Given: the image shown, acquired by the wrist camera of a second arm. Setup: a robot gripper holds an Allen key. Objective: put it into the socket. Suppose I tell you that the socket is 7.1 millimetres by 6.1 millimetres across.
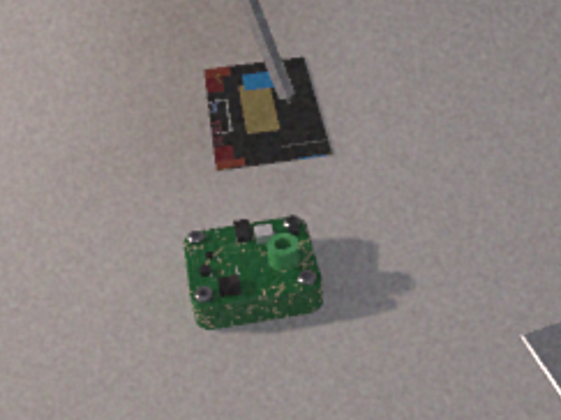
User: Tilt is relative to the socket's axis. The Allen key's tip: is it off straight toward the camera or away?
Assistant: Toward, by 5°.
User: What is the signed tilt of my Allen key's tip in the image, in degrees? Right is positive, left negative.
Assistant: 15°
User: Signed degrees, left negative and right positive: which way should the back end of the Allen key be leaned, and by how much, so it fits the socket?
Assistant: +15°
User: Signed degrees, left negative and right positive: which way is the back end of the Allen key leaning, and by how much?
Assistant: -15°
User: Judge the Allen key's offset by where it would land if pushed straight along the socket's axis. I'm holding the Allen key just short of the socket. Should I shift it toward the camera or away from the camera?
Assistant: I should shift it toward the camera.
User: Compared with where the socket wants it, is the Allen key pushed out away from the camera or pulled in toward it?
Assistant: Pushed out
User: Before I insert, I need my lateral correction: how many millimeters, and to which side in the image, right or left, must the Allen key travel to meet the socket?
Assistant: 6.3 mm, left
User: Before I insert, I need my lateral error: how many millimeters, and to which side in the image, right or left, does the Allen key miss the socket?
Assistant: 6.3 mm, right
